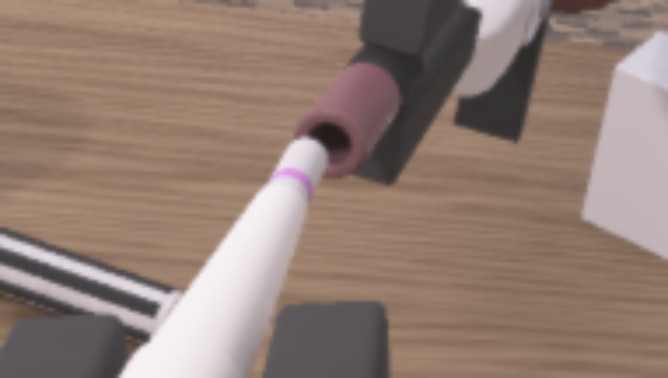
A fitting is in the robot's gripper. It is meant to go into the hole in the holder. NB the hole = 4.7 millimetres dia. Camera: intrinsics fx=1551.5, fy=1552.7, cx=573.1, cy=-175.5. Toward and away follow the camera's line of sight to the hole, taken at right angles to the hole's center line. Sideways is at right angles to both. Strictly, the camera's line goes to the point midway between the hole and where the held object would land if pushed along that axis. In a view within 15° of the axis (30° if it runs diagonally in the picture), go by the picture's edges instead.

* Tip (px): (309, 153)
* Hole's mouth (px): (328, 145)
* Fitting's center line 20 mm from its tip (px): (256, 254)
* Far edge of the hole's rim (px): (316, 161)
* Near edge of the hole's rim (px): (341, 128)
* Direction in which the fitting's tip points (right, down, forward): [0.06, -0.22, 0.97]
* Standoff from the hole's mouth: 0.48 cm
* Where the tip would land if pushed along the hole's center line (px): (325, 133)
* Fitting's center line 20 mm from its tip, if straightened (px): (231, 253)
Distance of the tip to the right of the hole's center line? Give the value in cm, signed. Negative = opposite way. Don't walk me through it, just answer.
-0.10
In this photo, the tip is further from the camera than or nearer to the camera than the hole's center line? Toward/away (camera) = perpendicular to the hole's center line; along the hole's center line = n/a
Nearer
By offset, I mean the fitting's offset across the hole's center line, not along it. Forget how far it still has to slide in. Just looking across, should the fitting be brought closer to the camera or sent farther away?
farther away
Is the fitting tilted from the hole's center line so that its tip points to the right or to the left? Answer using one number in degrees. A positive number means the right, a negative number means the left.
-5.0
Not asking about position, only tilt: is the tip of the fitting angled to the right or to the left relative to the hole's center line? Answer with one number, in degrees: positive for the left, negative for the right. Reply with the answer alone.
+5.0
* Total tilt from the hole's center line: 6.2°
